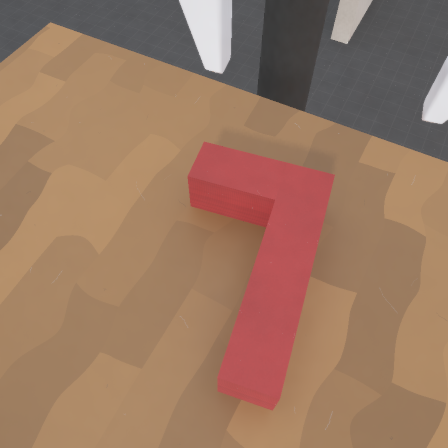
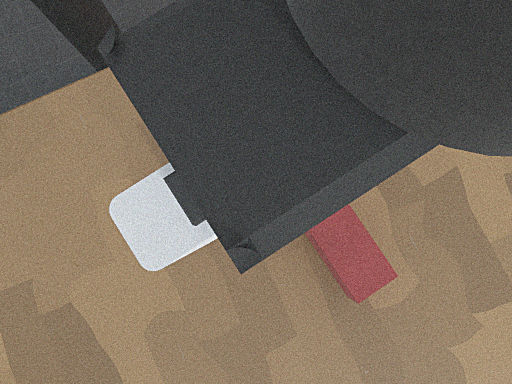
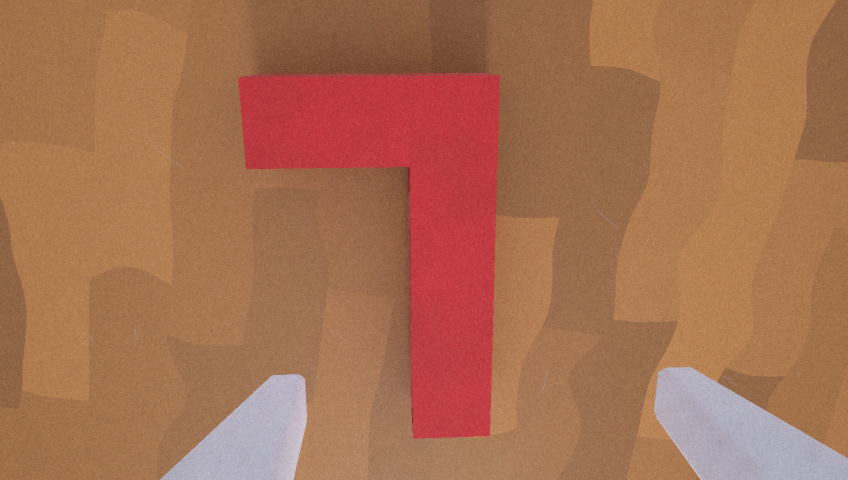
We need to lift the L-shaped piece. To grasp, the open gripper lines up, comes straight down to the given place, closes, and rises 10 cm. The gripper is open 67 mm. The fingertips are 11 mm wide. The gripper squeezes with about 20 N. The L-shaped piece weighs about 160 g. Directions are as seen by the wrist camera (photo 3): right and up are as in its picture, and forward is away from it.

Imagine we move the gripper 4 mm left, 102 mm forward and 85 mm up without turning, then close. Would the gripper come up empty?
Yes

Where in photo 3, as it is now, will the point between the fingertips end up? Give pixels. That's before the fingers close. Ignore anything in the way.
(444, 81)

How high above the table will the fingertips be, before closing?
15 mm
